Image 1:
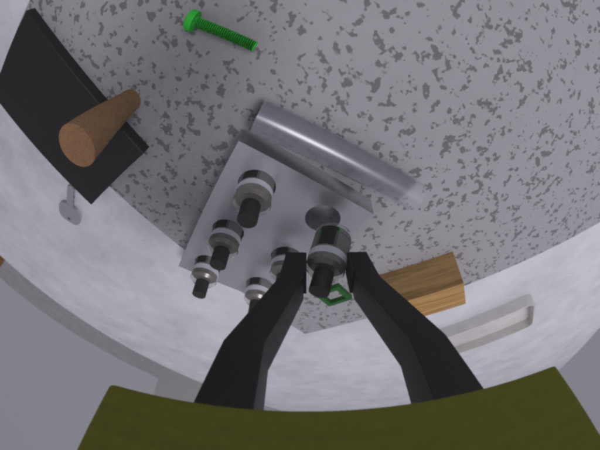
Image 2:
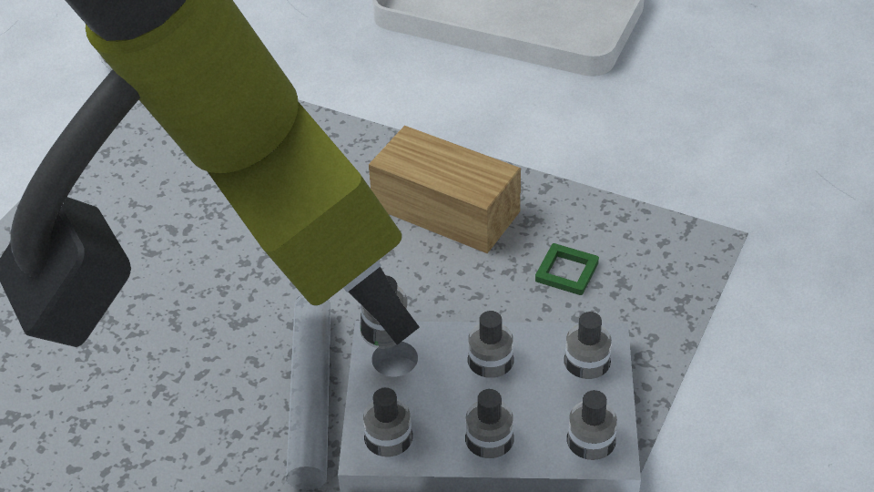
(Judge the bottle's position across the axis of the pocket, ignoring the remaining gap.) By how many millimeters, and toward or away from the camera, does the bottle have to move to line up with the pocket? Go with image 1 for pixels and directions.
1.8 mm away from the camera.
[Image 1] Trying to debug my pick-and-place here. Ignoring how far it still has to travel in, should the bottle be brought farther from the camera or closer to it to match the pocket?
Farther
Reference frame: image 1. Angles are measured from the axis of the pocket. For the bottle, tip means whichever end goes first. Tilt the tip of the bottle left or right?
Left
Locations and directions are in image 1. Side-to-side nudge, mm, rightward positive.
-7.0 mm
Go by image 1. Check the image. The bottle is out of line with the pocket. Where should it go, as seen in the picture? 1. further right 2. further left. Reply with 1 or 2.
2
